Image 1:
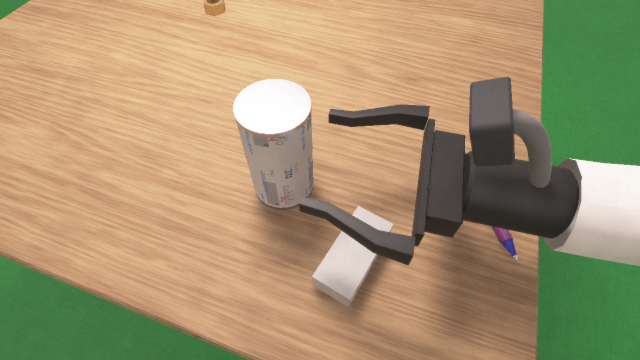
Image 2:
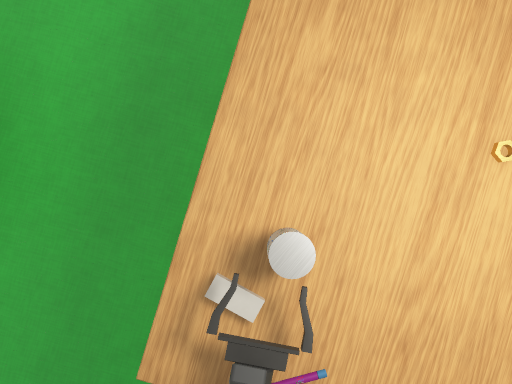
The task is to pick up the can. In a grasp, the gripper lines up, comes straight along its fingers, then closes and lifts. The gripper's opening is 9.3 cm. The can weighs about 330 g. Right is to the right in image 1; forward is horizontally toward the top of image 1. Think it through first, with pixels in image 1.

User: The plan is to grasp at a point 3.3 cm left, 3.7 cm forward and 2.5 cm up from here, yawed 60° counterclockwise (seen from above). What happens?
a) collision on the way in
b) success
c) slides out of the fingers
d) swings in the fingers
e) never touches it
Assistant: Open fingertips: (244, 80) and (316, 133)
Their height above the table: 11.6 cm
Way in: clear.
The fingers overlap it by 2.6 cm from their tips.
Width at the pads: 6.3 cm
Once gripped, the pads press on it about 15° from head-on.
Weight: about 330 g
Center of mass: (279, 150)
The pads can hold that.
Answer: b
